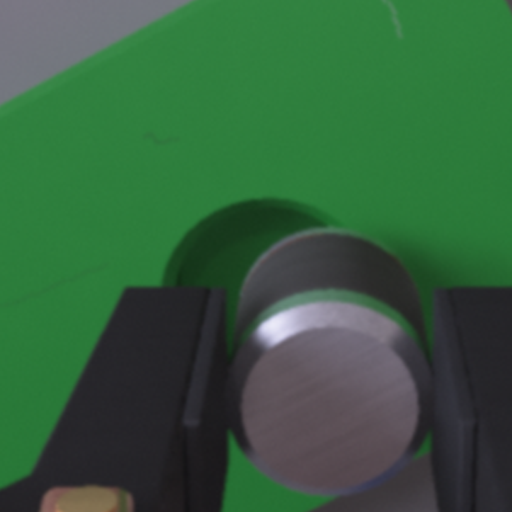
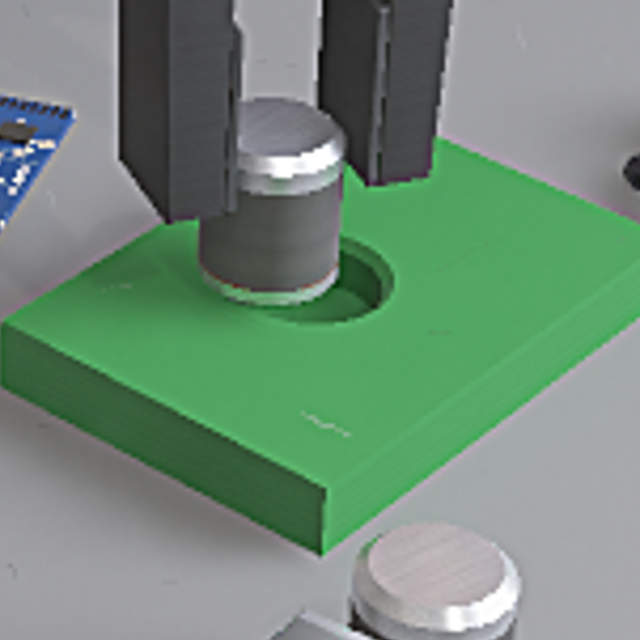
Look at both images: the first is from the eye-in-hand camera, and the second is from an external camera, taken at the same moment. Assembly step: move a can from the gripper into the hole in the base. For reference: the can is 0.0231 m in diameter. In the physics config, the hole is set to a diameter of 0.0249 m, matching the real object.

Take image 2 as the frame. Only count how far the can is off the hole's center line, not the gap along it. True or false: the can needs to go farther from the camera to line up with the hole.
True
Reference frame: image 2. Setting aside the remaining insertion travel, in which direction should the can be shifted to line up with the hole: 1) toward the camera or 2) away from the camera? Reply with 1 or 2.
2
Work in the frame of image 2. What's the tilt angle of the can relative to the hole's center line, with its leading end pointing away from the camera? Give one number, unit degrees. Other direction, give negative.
0
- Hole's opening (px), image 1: [270, 303]
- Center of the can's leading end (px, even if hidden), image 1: [330, 308]
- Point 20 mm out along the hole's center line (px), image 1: [263, 369]
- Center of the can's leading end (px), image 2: [266, 276]
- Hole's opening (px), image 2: [308, 276]
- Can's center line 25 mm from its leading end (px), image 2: [274, 145]
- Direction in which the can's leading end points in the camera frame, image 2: [-0.04, 0.90, 0.42]
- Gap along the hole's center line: 1.5 mm
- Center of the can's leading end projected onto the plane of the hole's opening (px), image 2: [265, 284]
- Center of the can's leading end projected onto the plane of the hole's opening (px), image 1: [330, 303]
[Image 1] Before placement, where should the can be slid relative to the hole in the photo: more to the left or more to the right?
It should be slid more to the left.
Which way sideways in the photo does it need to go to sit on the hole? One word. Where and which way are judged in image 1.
left
